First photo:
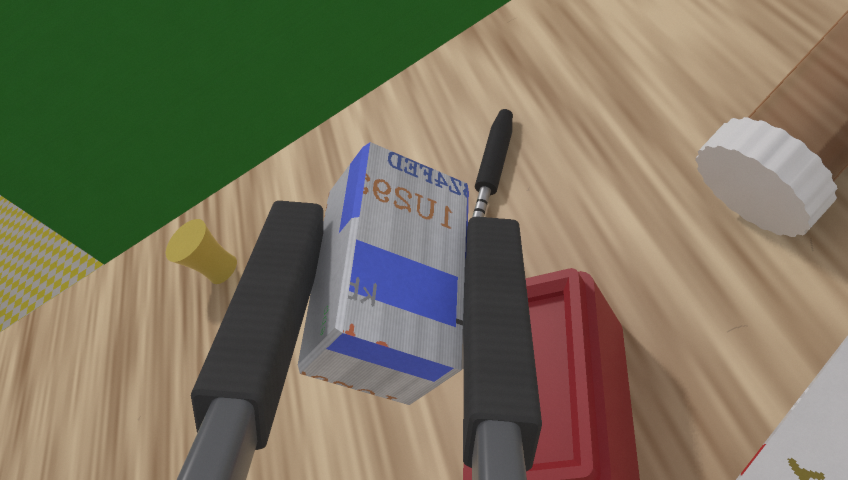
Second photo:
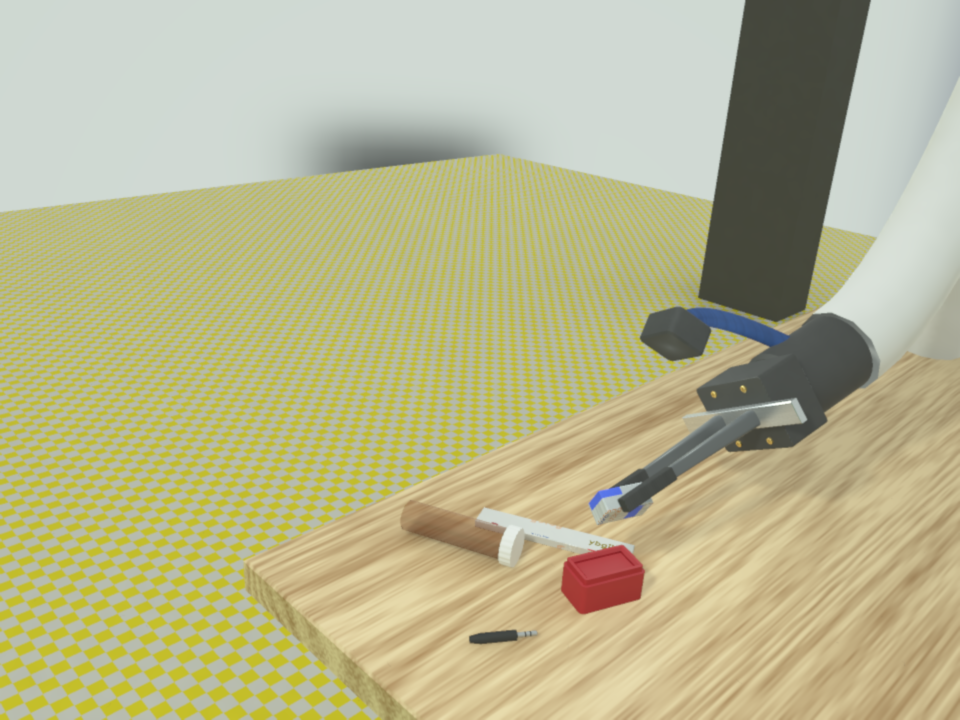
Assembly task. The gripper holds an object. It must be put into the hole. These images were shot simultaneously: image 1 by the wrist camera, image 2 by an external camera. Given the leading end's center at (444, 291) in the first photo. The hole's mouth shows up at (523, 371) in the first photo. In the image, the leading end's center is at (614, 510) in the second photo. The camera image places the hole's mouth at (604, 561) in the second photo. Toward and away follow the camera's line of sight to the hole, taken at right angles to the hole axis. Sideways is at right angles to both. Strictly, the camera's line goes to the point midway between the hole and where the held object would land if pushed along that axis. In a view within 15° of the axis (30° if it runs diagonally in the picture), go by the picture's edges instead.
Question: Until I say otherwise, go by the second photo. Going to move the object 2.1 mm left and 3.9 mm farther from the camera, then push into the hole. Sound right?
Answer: No. That move goes the wrong way. Tilt the object's top 18° left and 27° farther from the camera, pivoting on its leading end. Move the object 2.1 mm left and 3.9 mm closer to the camera. Then push it straight in.
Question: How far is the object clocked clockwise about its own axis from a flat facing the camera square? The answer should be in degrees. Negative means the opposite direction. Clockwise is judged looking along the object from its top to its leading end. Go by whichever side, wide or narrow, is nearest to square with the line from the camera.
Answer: 31
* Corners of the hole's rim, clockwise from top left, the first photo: (485, 302), (560, 286), (570, 456), (482, 466)
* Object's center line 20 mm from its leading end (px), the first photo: (337, 253)
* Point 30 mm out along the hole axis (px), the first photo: (461, 303)
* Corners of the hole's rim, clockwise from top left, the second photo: (574, 559), (621, 548), (635, 563), (587, 575)
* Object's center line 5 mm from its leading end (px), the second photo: (617, 507)
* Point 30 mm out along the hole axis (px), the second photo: (609, 525)
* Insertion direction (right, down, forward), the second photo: [-0.05, 0.92, 0.39]
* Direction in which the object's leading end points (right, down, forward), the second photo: [-0.26, 0.58, 0.77]
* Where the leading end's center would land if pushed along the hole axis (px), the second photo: (608, 558)
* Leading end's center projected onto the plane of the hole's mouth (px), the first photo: (532, 387)
